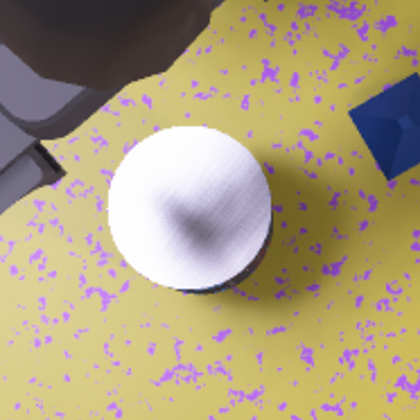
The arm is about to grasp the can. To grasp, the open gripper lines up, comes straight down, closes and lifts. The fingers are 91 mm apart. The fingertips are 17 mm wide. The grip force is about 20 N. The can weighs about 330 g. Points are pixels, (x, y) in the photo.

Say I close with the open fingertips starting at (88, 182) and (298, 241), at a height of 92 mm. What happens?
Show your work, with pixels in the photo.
Way in: clear.
The fingers overlap it by 30 mm from their tips.
Width at the pads: 65 mm
Once gripped, the pads press on it head-on.
Weight: about 330 g
Center of mass: (196, 215), 0 mm horizontally from the middle of where it's gripped
The pads can hold that.
Answer: It's held firmly, and lifts cleanly.
